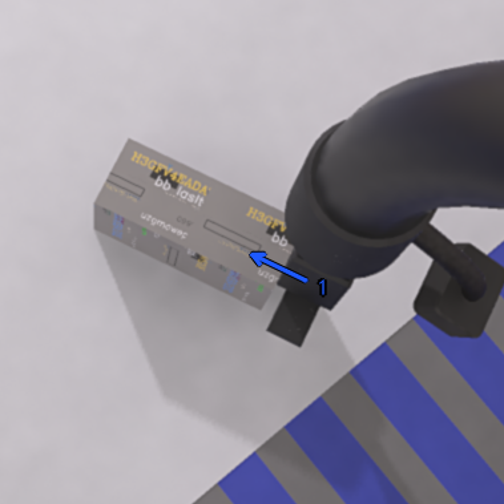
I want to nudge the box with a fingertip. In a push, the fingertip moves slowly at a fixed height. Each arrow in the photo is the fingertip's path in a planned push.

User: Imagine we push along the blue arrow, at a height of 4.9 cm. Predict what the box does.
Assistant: It slides along with almost no turn.
